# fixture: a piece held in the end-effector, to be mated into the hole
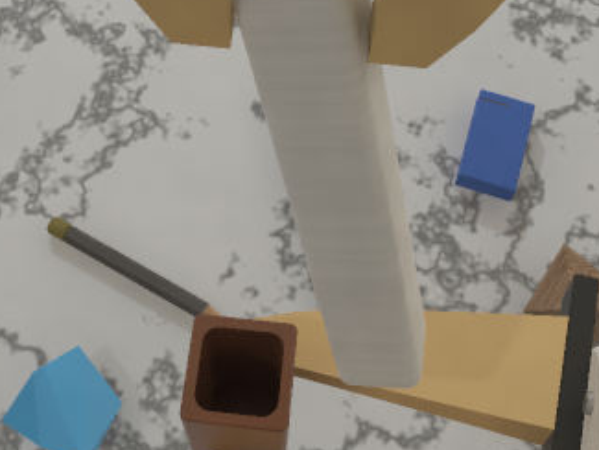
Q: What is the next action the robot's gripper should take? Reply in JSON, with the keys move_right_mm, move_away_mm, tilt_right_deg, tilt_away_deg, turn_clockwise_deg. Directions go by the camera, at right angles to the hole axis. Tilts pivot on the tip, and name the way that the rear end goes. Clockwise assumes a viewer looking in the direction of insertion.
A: {"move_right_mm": -27.6, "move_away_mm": -7.5, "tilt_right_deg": 14, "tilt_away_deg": -14, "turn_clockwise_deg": -3}

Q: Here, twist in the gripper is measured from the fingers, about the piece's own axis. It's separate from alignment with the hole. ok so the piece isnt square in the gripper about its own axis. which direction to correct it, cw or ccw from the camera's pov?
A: ccw

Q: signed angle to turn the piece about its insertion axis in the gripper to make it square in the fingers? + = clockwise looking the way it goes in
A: -5.3°

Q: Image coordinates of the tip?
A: [382, 348]

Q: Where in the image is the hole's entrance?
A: [239, 370]

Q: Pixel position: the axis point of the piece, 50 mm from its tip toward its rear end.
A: [346, 187]

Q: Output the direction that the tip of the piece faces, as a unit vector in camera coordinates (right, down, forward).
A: [0.18, 0.73, 0.66]

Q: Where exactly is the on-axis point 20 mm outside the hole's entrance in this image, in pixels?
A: [237, 342]

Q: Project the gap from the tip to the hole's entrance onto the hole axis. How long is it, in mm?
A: Unclear when looking along the axis: about 1 to 23 mm. A side view would settle it.

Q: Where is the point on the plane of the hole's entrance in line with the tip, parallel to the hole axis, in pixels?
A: [380, 355]

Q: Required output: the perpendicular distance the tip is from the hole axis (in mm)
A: 28.6 mm
